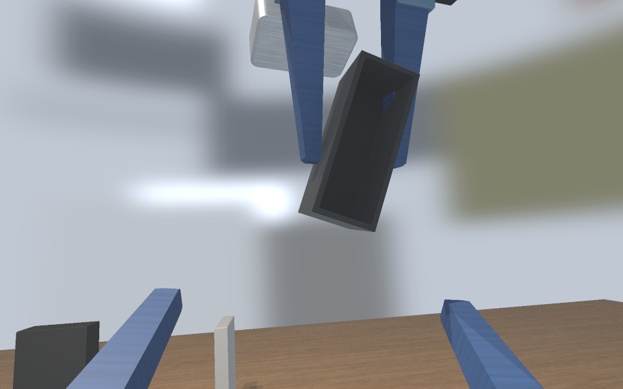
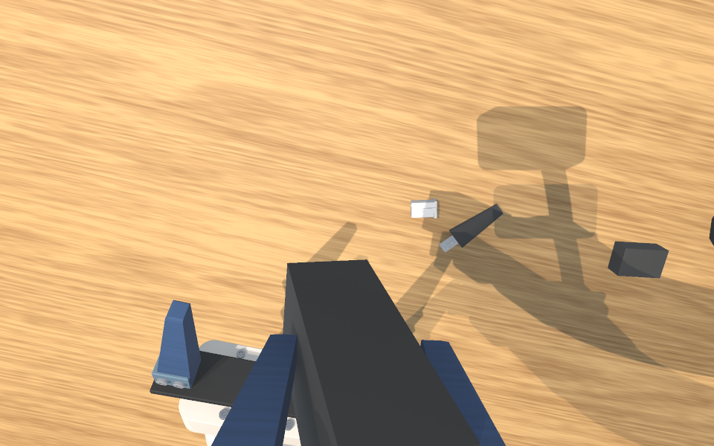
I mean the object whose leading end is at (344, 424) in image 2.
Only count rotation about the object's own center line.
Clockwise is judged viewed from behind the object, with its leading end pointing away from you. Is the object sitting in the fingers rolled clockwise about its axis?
No

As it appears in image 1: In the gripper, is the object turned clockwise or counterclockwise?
Clockwise

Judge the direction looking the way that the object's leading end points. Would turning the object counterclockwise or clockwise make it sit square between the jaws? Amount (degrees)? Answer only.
17° clockwise

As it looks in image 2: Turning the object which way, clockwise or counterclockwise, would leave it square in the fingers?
Clockwise
